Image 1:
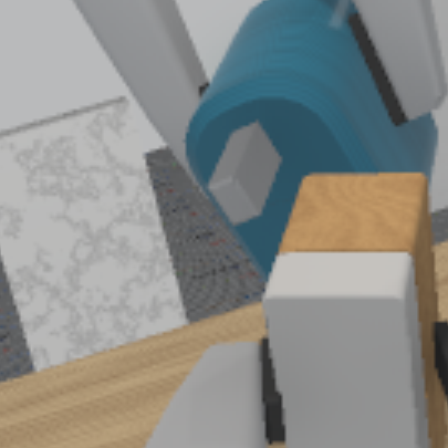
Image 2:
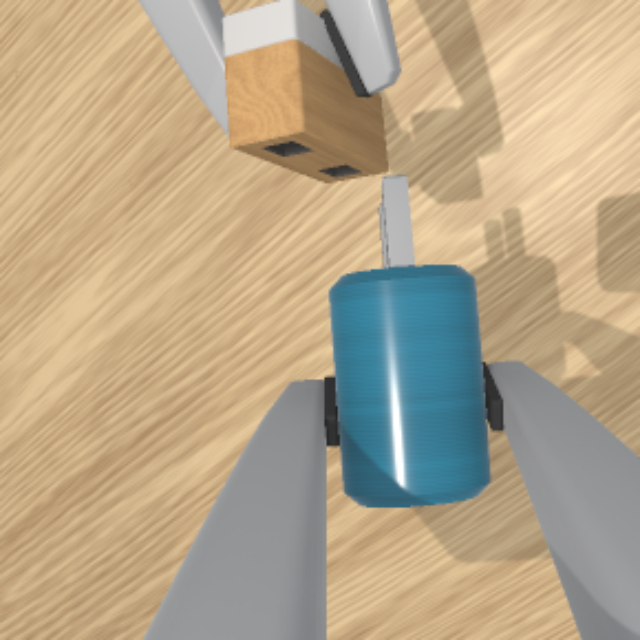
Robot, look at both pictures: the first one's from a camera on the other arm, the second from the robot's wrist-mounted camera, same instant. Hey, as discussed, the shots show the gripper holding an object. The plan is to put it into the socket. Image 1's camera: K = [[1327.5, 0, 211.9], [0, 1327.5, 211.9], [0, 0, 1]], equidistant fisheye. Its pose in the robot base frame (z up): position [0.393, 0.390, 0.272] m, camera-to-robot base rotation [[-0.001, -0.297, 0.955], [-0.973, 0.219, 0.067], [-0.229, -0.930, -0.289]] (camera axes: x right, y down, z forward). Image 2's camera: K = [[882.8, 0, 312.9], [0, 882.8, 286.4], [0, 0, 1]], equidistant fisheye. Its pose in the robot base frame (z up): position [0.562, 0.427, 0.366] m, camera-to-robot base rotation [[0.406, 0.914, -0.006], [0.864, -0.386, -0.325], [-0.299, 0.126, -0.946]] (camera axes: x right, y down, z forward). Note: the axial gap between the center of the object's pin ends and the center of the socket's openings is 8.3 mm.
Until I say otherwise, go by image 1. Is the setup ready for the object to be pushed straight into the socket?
No. Twist the object 22.9° counterclockwise, as seen from its back end. Move the object 0.0135 m right and 0.0041 m closer to the camera. Then guide it straight in.
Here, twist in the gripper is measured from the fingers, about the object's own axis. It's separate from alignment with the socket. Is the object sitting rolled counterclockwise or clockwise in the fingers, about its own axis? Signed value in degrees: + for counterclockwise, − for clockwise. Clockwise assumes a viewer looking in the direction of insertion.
0.0
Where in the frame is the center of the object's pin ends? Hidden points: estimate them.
(277, 270)
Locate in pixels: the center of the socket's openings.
(379, 312)
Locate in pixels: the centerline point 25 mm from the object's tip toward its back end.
(311, 171)
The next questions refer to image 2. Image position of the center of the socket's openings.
(316, 160)
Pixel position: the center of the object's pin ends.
(391, 192)
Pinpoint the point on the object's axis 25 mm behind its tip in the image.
(403, 335)
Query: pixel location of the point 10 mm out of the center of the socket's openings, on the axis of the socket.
(320, 214)
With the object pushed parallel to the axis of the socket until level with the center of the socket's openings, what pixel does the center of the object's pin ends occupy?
(386, 146)
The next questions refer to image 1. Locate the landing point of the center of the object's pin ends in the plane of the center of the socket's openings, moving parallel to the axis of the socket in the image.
(264, 309)
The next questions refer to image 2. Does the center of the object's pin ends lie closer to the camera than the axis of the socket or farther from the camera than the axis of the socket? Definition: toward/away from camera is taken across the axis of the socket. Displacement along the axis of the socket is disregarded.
Closer
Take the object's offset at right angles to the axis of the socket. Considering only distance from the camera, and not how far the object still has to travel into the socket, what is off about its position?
It is too close to the camera
